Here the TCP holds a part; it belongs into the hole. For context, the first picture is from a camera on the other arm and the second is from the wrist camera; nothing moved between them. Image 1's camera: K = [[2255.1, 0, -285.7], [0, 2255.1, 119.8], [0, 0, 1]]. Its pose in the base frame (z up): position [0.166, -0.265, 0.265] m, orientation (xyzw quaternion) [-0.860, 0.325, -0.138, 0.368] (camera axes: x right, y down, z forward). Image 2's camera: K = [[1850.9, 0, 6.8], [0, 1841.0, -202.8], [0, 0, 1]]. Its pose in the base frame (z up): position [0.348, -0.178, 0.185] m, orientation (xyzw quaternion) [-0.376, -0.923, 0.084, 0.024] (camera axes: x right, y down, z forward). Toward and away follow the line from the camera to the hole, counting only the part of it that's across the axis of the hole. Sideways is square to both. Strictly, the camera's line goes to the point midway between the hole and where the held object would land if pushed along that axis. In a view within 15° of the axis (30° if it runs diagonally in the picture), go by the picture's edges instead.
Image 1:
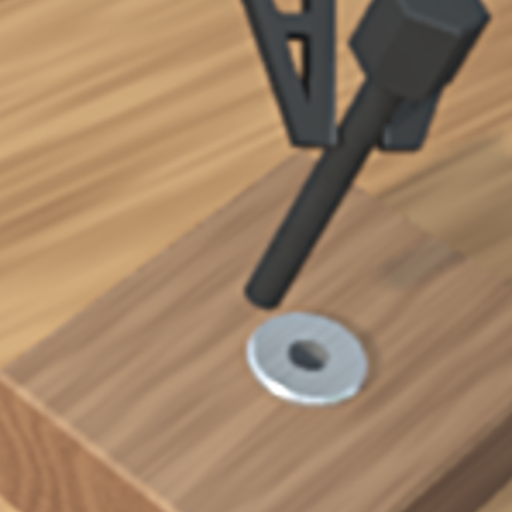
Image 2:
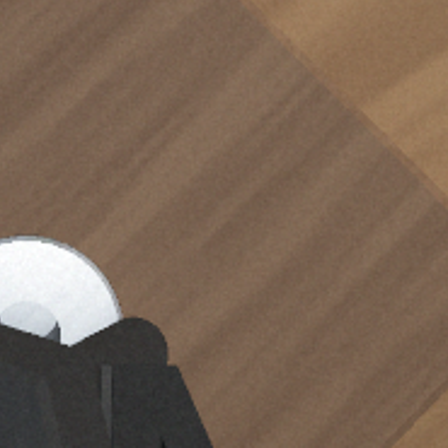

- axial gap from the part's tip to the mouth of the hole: 12.1 mm
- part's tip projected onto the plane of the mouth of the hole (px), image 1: (248, 354)
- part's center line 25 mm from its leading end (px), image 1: (336, 170)
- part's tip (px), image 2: (134, 352)
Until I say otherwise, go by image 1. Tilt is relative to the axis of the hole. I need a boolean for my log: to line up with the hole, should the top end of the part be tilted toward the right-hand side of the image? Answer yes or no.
no
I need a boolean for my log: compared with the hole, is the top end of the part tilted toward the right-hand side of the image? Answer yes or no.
yes
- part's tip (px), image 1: (262, 295)
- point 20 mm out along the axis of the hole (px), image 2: (23, 368)
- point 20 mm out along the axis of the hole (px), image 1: (335, 256)
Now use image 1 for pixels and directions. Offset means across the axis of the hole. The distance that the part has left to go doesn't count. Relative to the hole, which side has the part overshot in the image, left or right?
Left
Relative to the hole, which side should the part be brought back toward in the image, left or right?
Right
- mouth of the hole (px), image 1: (308, 355)
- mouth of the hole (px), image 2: (26, 336)
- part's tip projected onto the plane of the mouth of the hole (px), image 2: (127, 334)
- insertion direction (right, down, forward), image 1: [0.00, 0.72, 0.69]
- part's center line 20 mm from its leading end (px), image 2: (85, 384)
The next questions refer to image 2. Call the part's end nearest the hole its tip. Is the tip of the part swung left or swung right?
It's swung right.
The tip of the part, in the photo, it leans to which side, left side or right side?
right
